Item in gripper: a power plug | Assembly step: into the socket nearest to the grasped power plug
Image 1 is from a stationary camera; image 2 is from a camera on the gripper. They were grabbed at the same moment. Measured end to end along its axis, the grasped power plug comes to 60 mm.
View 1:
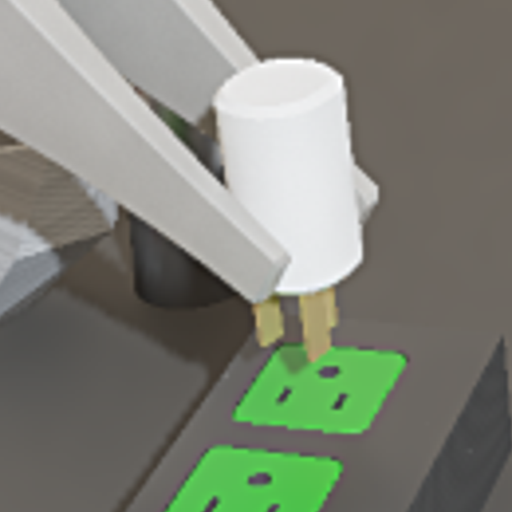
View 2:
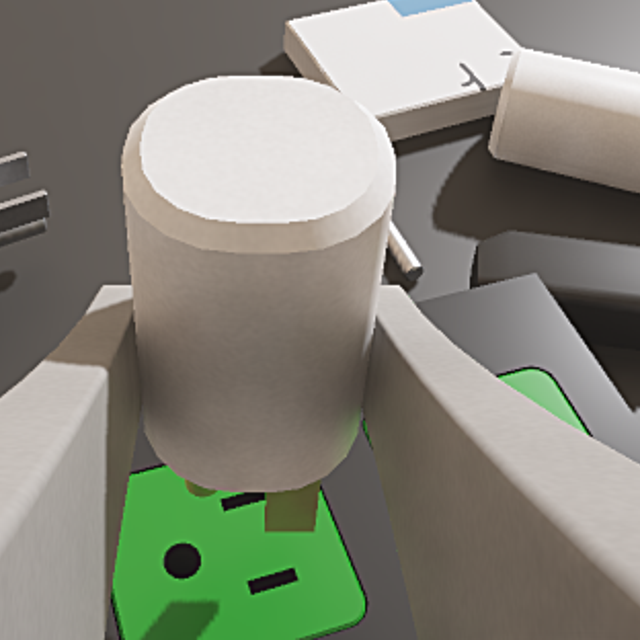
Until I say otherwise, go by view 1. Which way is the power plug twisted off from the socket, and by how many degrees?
Clockwise, 17°
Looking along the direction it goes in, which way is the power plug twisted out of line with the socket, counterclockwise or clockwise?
It's twisted 17° clockwise out of line.
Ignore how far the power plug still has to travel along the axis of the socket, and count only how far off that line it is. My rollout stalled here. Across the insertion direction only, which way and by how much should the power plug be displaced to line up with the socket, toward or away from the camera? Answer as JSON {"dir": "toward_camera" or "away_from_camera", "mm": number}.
{"dir": "away_from_camera", "mm": 3.5}
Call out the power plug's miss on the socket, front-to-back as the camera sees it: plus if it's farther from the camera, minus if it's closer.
-3.5 mm
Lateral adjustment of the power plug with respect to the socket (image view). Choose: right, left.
Right
